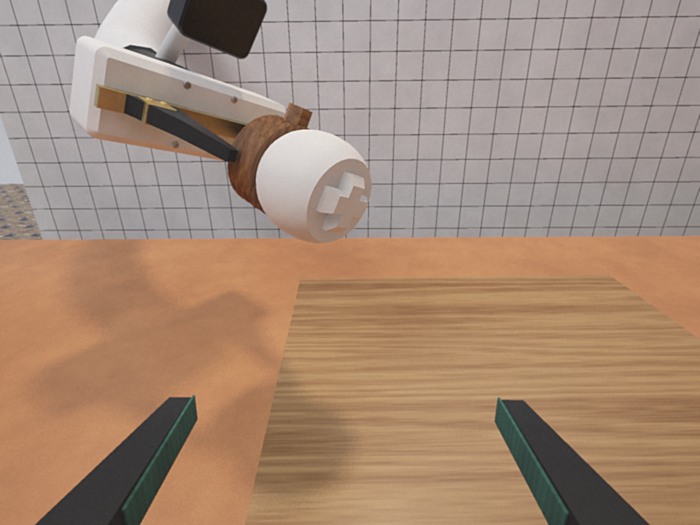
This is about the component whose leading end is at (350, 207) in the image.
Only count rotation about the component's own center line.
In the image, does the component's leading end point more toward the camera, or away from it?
Toward
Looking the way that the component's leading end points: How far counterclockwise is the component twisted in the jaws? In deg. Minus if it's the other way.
5
